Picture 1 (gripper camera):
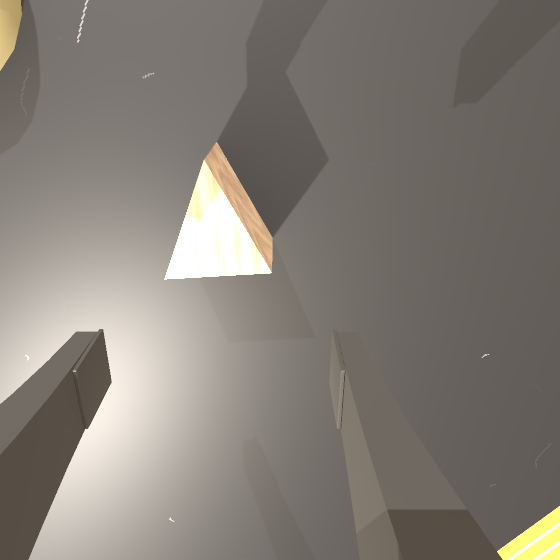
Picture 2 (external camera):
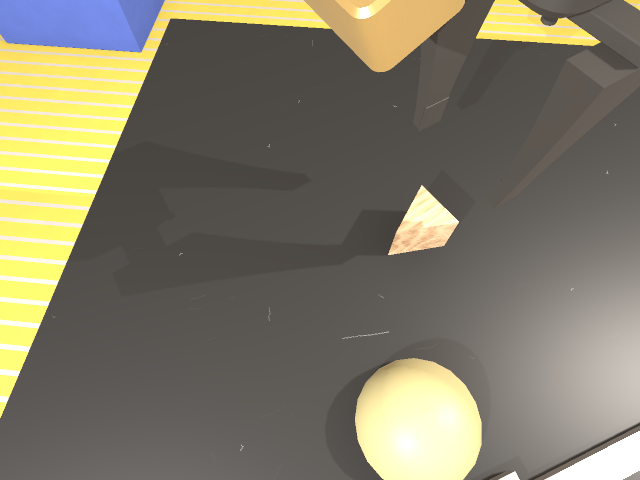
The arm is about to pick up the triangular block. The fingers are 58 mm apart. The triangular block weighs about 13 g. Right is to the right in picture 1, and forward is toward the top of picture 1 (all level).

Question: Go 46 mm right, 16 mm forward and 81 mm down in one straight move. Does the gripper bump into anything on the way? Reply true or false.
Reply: true
